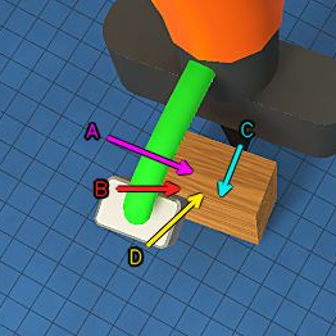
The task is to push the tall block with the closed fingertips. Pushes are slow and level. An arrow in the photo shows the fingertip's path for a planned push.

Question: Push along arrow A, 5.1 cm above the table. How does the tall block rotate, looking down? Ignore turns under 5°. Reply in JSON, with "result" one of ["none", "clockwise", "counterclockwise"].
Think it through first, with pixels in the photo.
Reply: The push goes from [109, 138] to [190, 171].
In the photo, it goes mostly right.
The center of mass is at [217, 187]. Projected to the push's height, it's at [215, 180].
The push's line passes through the center of mass.
Pushing right, through the center of mass, slides it with almost no turn.
Answer: {"result": "none"}
